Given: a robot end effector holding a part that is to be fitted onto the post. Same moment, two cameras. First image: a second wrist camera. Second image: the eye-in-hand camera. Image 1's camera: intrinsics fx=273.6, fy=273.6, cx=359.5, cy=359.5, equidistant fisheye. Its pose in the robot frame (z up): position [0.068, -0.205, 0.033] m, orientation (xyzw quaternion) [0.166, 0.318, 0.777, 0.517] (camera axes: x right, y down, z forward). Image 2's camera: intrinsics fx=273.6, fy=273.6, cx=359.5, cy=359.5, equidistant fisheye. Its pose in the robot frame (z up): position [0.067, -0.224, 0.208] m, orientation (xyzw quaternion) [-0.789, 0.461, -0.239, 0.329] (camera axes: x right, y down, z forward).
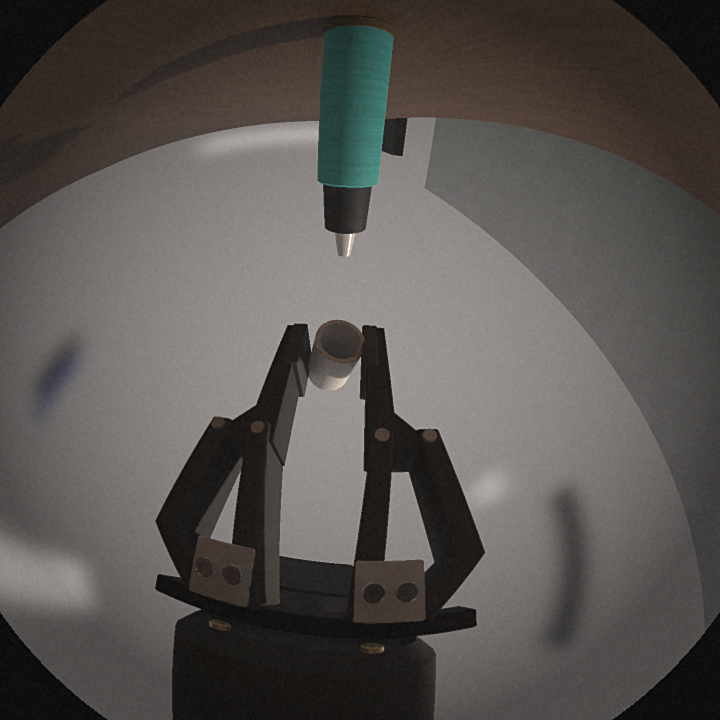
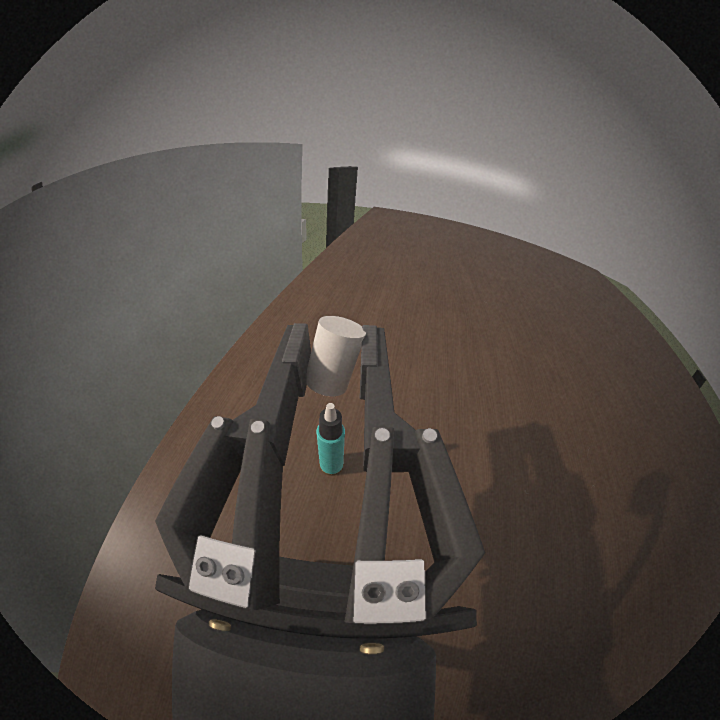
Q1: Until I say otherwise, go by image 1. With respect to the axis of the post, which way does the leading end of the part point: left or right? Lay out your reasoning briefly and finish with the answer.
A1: Leading end at (340, 340)
30 mm back along its center line: (328, 370)
If it were straight, that would be at (339, 384)
The difference has a component of 12.0 px left
At about 2.01 px/mm, that's 12.0 / 2.01 = 6.0 mm
Its tail end leans asin(6.0 / 30) = 12° that way, so its leading end points right
So: right

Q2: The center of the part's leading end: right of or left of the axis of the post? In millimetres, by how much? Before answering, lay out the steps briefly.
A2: Leading end at (340, 340), post at (343, 253)
Gap along the axis ≈ 33.0 mm
Pushed straight on, it lands at (343, 269)
Its miss has a component of 0.0 px left
Scale that way ≈ 2.87 px/mm
Offset = 0.0 / 2.87 = 0.0 mm
So: 0.0 mm

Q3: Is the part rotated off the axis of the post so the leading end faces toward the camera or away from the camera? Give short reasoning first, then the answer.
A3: Leading end at (340, 340)
30 mm back along its center line: (328, 370)
If it were straight, that would be at (339, 384)
The difference has a component of 11.3 px away from the camera
At about 1.58 px/mm, that's 11.3 / 1.58 = 7.2 mm
Its tail end leans asin(7.2 / 30) = 14° that way, so its leading end points toward the camera
So: toward

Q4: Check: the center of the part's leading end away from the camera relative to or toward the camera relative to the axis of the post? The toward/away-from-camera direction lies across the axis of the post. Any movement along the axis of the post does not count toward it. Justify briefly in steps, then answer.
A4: Image 1: leading end at (340, 340), post at (343, 253)
Image 2: leading end at (326, 382), post at (330, 406)
Let g be the gap along the axis, d the offset away from image 1's camera, and s the offset to the right in image 1
s ≈ 0.0 mm
In image 1 it looks 34.8 mm out along the axis: 0.9 g - 0.44 d = 34.8
In image 2 it looks 11.2 mm out along the axis: 0.62 g + 0.78 d + 0.13 s = 11.2
Solving: g = 32.9 mm, d = -11.8 mm
So: toward
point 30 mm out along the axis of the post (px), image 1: (341, 316)
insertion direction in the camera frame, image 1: [0.07, -0.67, -0.74]
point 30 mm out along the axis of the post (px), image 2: (330, 370)
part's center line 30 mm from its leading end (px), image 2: (342, 327)
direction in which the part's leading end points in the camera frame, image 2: [-0.29, 0.84, 0.46]
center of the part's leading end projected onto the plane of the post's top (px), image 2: (327, 421)

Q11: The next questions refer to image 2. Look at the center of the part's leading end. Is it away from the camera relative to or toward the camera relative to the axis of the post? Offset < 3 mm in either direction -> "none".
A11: toward

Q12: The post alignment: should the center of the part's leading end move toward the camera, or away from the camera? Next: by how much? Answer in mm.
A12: away, 11.6 mm
